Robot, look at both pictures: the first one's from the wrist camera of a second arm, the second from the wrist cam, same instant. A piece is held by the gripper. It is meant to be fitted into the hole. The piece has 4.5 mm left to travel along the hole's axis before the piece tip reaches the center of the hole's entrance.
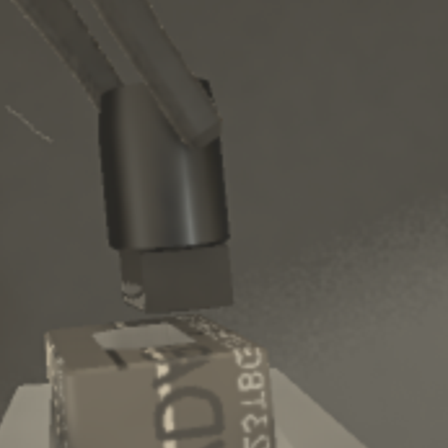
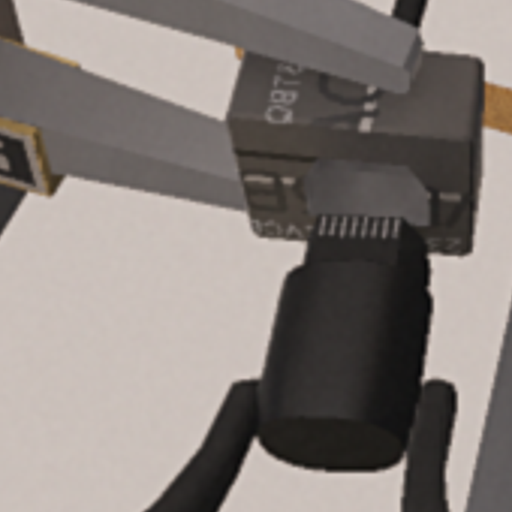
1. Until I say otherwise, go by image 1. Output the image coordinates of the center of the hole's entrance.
(139, 336)

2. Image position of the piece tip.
(173, 303)

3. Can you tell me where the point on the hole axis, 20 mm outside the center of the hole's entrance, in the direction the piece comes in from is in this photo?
(127, 211)

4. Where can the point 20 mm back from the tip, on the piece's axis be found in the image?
(161, 180)

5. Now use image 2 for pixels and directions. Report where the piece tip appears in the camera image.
(368, 241)

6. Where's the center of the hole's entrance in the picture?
(366, 192)

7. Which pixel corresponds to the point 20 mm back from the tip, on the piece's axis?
(348, 354)

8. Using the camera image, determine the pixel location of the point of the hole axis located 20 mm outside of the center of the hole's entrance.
(345, 303)

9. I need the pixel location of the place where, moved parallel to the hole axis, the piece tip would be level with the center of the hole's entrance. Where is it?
(373, 218)

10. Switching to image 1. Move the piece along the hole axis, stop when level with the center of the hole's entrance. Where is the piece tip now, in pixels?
(176, 331)

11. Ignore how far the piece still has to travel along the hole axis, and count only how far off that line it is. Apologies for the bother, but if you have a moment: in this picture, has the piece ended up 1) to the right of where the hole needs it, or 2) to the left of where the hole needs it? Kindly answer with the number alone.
1

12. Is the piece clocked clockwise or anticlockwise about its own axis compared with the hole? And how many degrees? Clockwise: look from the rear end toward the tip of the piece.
5 degrees anticlockwise

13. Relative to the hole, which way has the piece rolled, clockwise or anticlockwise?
Anticlockwise

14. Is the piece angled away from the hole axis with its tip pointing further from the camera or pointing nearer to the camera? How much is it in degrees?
0 degrees

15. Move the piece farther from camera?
No

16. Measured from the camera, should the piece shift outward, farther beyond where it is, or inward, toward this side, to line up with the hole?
Inward
